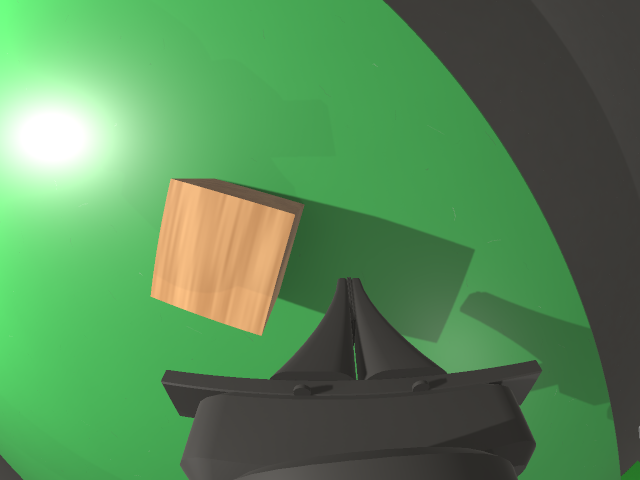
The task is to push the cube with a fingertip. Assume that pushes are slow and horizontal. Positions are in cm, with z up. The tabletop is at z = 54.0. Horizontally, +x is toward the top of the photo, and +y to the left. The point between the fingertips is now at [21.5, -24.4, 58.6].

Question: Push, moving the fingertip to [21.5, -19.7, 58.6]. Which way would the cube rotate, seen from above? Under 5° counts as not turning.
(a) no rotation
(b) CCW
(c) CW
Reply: c
